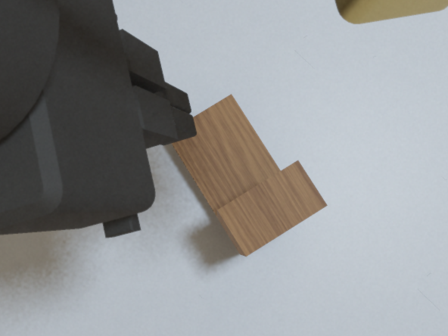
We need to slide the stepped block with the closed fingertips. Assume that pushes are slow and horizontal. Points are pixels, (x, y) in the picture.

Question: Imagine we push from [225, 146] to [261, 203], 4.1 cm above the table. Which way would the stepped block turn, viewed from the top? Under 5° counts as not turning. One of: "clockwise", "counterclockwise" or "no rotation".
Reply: no rotation
